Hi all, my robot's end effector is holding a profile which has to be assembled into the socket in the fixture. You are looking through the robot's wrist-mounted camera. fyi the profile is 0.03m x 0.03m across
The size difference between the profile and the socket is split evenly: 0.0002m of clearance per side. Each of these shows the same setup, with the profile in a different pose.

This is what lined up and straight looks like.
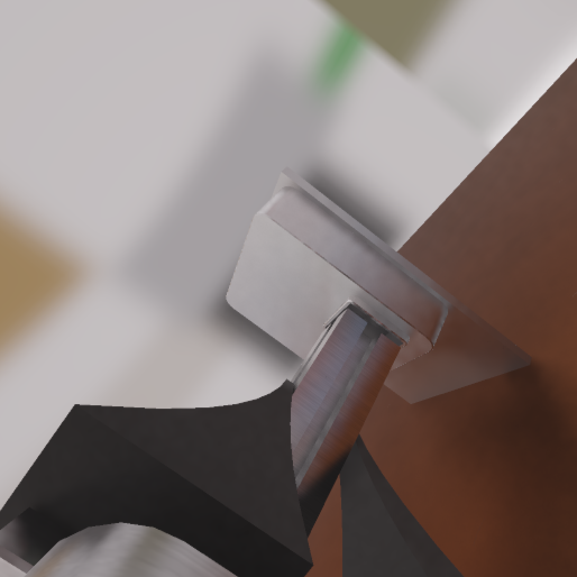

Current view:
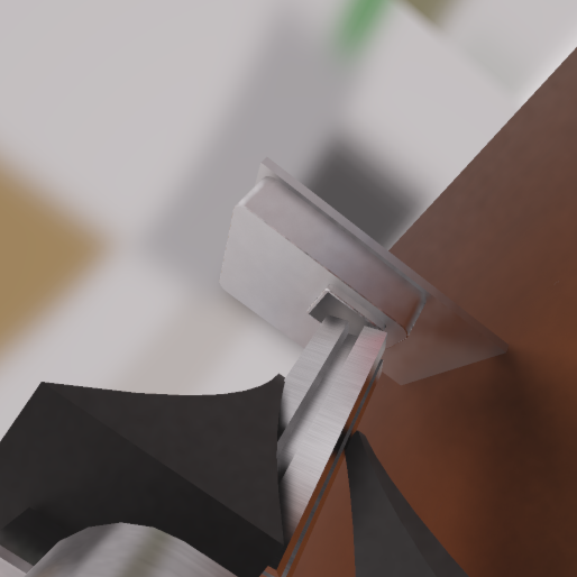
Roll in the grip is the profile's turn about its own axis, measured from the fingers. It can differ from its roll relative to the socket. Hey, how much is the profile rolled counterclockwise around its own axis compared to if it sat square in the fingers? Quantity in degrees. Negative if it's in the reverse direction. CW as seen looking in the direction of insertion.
+29.7

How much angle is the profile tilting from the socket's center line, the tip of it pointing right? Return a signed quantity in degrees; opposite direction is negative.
-1.8

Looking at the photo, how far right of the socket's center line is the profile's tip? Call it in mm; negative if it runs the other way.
+12

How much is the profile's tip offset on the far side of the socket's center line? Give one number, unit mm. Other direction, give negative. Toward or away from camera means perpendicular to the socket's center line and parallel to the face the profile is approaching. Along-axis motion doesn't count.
+1

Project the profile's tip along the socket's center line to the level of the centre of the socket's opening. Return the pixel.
[360, 335]

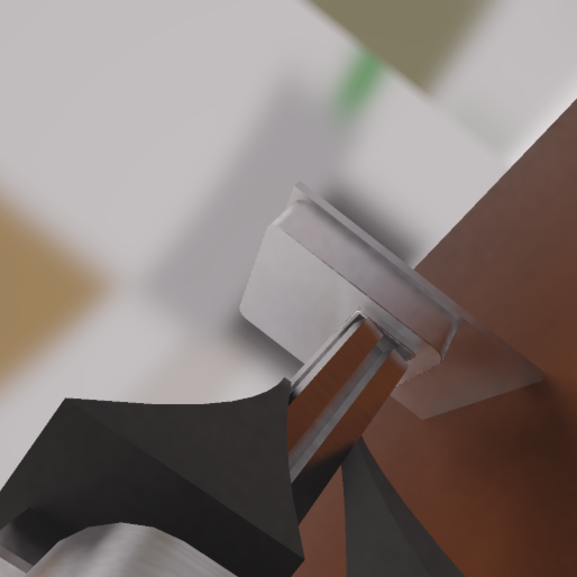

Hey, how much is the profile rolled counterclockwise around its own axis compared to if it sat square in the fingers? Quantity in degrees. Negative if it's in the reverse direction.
-9.0

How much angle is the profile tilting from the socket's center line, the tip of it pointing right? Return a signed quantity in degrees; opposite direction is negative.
+5.9

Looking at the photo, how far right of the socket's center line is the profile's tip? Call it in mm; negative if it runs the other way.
0

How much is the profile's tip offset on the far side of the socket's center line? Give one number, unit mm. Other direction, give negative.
0

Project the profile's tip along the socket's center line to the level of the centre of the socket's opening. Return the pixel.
[370, 346]

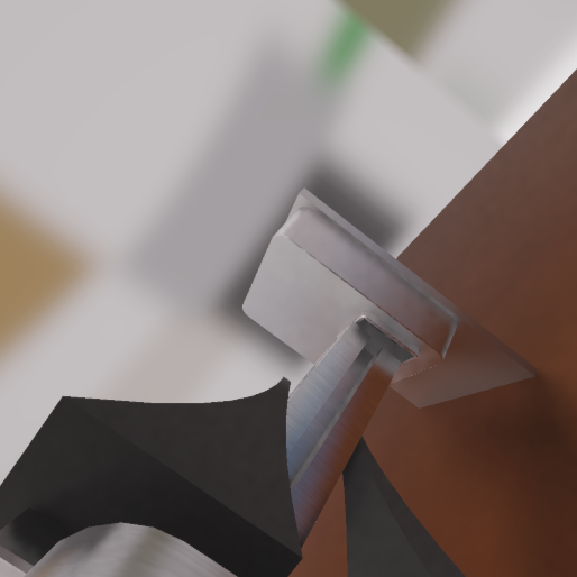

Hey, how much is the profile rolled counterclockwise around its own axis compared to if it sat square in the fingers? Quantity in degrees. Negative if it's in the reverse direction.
+0.9

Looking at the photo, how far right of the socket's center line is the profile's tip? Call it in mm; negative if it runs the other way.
-4

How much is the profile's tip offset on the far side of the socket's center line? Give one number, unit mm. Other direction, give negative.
+3

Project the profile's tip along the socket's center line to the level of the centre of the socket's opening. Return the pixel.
[366, 346]

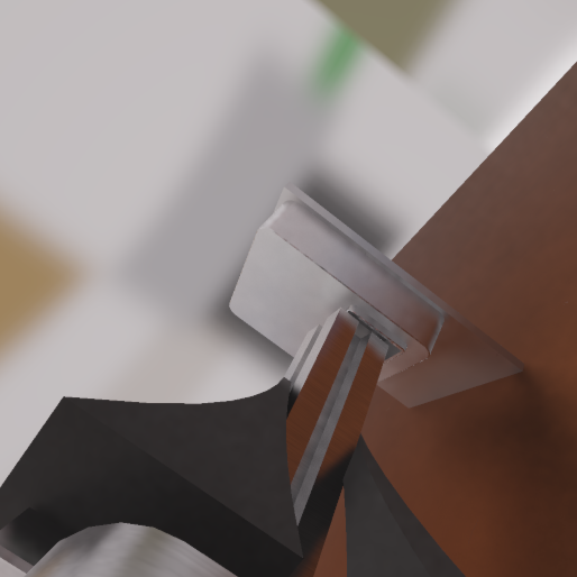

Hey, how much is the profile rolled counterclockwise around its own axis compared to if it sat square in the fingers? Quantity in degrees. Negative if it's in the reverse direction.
-7.1

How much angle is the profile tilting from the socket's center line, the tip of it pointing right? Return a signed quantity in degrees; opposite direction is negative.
-5.8

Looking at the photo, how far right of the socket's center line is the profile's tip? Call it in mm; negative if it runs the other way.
-7

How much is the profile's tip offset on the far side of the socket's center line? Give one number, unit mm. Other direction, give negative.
-2

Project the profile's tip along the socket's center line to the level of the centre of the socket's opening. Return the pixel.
[350, 333]

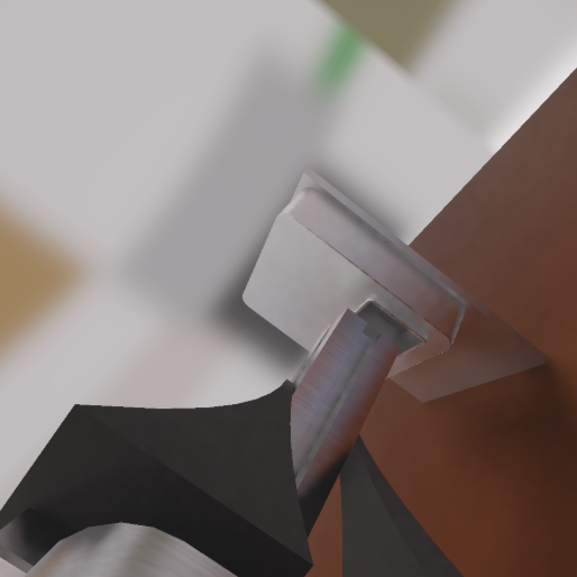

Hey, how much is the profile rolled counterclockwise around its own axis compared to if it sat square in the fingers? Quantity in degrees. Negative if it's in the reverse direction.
0.0

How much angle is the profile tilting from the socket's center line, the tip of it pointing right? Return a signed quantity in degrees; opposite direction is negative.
-0.2

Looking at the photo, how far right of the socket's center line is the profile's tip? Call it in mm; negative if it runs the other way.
-7

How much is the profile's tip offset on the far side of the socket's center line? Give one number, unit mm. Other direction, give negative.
-1

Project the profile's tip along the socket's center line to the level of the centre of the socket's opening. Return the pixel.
[367, 325]

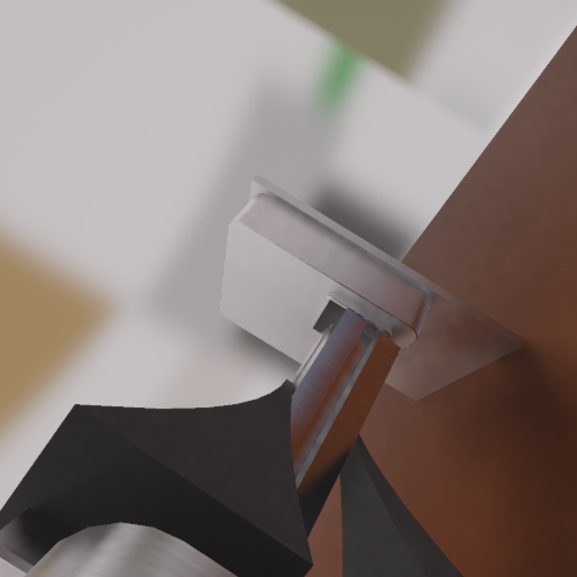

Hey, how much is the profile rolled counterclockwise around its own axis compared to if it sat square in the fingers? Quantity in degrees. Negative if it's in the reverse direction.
0.0

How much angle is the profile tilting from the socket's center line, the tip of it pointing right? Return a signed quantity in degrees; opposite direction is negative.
+2.2

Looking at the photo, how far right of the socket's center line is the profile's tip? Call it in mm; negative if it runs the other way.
+7

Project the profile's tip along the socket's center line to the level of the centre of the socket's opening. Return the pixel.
[360, 337]

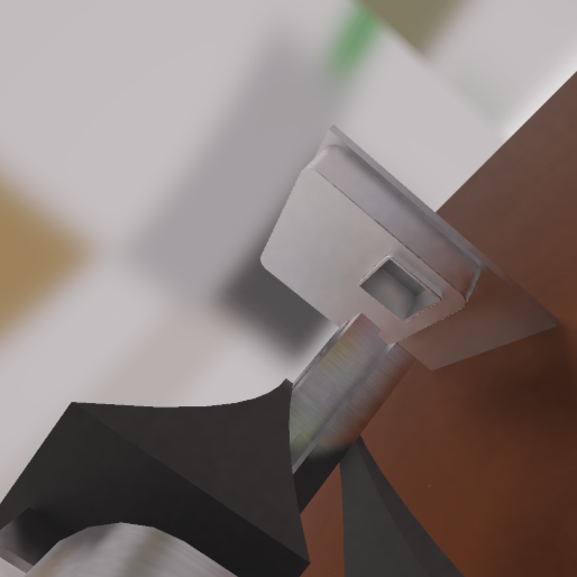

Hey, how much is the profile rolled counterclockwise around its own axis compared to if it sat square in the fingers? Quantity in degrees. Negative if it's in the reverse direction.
+0.9

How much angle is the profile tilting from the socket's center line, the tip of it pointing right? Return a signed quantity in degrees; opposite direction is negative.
+7.2

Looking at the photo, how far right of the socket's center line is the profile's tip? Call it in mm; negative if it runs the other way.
+4

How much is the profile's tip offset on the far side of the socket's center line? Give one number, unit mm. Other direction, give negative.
-5

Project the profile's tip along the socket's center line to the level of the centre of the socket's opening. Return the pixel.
[405, 290]
